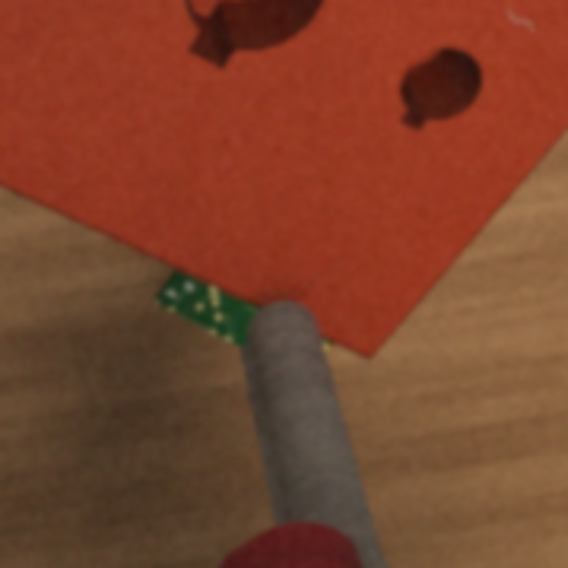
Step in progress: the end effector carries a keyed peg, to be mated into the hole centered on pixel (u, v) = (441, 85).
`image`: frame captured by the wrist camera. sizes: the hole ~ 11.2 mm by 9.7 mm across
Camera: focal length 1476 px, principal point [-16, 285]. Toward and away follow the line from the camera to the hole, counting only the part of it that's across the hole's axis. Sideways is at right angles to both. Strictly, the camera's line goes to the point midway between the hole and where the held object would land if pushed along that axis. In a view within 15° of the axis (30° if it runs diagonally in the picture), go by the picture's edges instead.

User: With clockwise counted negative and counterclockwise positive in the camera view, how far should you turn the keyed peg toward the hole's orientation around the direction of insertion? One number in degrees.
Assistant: +19.6°
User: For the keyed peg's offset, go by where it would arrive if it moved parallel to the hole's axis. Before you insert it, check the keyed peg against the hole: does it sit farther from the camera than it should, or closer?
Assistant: Farther
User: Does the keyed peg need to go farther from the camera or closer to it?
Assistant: Closer to the camera, by 22.9 mm.
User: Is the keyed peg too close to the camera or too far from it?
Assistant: Too far
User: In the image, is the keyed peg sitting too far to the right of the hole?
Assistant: No
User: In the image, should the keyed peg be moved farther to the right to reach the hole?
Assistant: Yes
